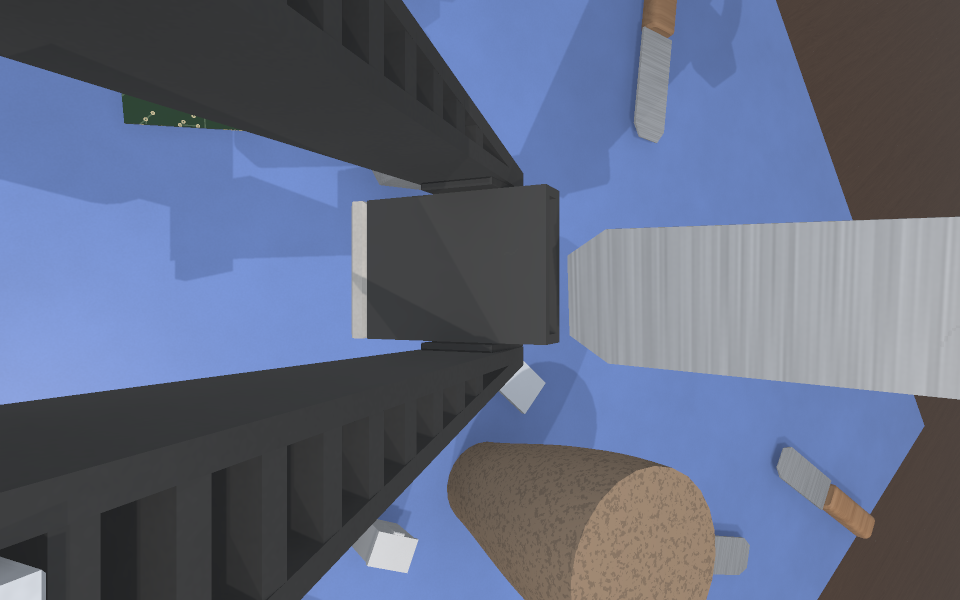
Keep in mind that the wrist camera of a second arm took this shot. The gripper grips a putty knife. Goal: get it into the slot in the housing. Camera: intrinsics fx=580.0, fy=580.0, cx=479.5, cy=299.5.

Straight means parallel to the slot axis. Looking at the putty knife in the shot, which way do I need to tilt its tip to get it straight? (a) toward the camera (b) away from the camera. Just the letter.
a
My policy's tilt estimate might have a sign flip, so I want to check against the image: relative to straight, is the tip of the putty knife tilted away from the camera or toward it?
The tip is tilted away from the camera.
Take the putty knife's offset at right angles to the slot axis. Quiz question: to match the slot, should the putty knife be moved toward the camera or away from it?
Away from it
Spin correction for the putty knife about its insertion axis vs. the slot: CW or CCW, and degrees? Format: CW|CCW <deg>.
CW 8.0
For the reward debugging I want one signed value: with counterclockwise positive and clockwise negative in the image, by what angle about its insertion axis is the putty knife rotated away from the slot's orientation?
8.0°
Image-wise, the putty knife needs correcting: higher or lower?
Higher
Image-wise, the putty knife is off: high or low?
Low
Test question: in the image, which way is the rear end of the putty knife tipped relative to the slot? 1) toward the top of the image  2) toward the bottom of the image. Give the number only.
2
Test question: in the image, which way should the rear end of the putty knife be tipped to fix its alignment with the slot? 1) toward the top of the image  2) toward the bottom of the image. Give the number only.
1
